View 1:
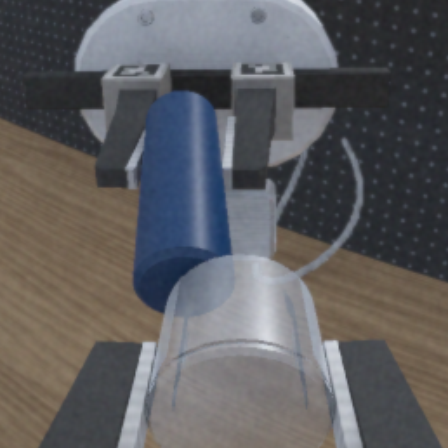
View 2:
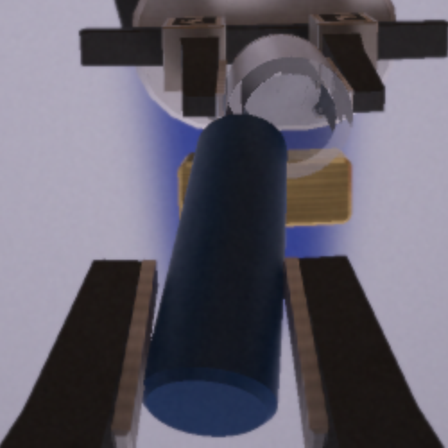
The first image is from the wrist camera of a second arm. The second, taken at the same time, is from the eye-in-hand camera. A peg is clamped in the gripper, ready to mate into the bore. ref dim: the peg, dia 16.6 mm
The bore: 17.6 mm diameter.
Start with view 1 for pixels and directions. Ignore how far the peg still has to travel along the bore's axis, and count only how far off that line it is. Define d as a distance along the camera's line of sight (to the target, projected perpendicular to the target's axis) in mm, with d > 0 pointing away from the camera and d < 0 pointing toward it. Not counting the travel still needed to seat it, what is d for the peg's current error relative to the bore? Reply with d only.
-3.8
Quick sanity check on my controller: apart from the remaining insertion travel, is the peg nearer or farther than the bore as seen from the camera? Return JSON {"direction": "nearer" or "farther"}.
{"direction": "nearer"}
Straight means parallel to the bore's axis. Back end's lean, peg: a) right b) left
b
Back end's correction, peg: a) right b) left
a
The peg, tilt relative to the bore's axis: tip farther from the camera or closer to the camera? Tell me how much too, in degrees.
farther, 15.0°
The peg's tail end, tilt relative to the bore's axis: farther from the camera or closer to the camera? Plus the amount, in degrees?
closer, 15.0°
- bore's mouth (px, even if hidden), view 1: (240, 319)
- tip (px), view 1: (184, 288)
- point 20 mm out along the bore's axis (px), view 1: (239, 261)
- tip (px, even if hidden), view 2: (242, 147)
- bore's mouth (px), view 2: (289, 119)
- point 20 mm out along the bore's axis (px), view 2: (301, 159)
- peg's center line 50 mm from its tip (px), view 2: (210, 382)
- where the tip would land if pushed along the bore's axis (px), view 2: (241, 143)
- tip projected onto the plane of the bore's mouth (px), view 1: (183, 295)
